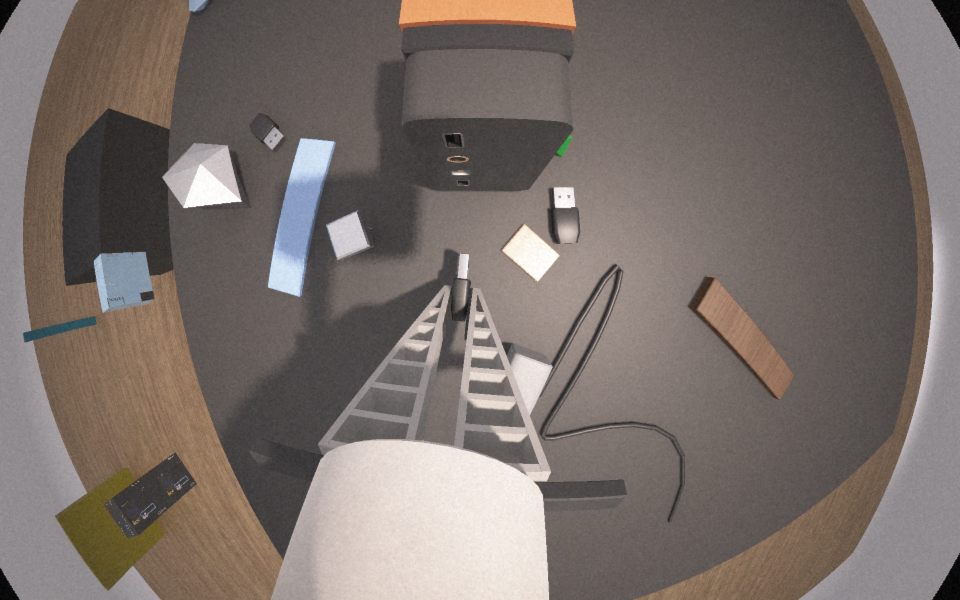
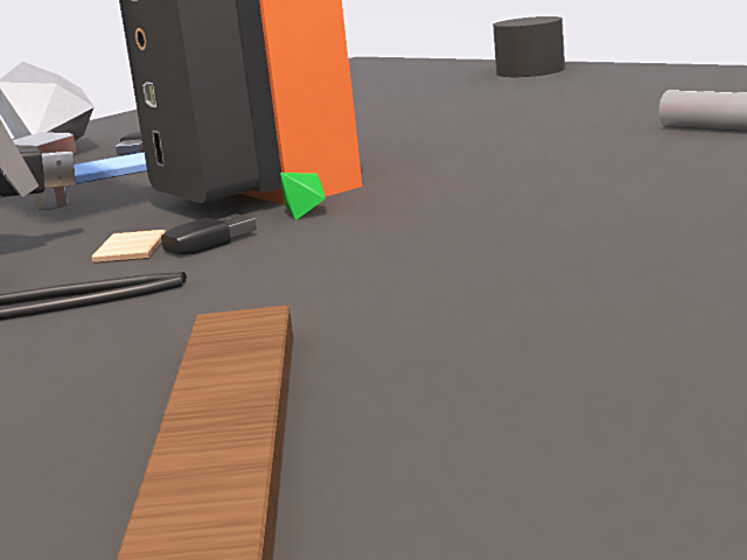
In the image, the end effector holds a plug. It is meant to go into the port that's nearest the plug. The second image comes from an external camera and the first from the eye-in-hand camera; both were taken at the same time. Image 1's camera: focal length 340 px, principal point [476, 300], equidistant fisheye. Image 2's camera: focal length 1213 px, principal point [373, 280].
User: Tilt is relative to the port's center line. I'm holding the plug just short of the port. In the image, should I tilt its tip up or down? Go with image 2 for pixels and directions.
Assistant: Up

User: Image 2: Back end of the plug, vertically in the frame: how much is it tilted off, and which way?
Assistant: 7°, up

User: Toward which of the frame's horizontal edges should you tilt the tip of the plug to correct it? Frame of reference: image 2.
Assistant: Toward the top edge

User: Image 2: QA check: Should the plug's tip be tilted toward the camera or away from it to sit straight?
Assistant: The tip should be tilted 4° away from the camera.

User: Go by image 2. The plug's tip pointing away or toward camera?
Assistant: toward

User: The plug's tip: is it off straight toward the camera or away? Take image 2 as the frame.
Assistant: Toward, by 4°.

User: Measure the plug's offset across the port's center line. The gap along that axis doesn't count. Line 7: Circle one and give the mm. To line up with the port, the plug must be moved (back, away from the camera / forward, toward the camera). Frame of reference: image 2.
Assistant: Back, away from the camera, 1.1 mm

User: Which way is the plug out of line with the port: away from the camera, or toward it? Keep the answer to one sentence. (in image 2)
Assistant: It is out of line toward the camera.

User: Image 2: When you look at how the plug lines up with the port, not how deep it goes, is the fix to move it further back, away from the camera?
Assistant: Yes
